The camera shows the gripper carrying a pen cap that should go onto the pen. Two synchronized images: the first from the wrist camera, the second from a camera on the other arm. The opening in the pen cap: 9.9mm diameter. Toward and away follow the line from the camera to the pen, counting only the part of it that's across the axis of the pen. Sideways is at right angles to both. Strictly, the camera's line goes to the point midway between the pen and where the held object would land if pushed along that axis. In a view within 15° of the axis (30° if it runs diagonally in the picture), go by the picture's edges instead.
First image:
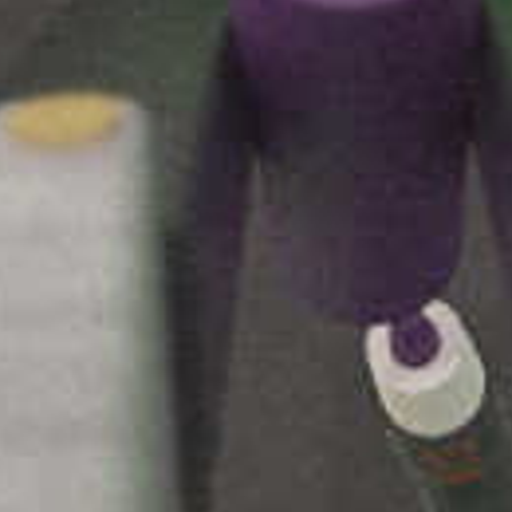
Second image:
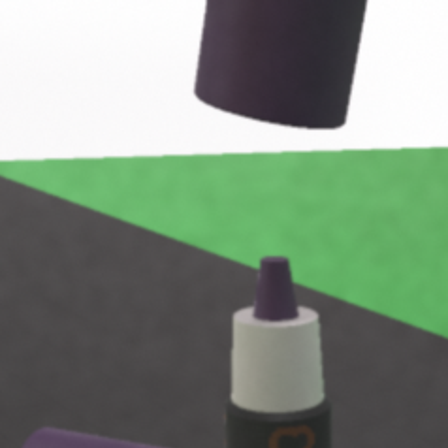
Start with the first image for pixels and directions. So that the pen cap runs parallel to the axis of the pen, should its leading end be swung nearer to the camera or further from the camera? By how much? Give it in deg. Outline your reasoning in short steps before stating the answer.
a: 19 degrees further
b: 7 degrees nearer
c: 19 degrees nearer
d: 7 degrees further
Leading end at [367, 235]
20 mm back along its center line: [360, 98]
If it were straight, that would be at [301, 80]
The difference has a component of 36.5 px nearer to the camera
At about 14.0 px/mm, that's 36.5 / 14.0 = 2.6 mm
Its tail end leans asin(2.6 / 20) = 7° that way, so its leading end points further from the camera
Answer: b

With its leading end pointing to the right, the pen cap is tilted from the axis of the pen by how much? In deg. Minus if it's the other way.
-8

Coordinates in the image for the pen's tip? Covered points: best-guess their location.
[403, 314]

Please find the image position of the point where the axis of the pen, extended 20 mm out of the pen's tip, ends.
[347, 184]

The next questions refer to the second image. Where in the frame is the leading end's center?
[270, 110]

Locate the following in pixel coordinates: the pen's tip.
[274, 258]

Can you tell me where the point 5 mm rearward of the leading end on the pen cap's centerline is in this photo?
[279, 51]

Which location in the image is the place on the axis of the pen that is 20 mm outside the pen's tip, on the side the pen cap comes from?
[269, 24]

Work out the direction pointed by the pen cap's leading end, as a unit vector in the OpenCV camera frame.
[-0.22, 0.90, 0.37]

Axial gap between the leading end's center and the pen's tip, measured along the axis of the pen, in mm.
12.9 mm

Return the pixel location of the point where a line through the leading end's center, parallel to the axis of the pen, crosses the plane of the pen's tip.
[273, 259]

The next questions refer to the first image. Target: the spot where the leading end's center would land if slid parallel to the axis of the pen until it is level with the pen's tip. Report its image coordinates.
[401, 316]
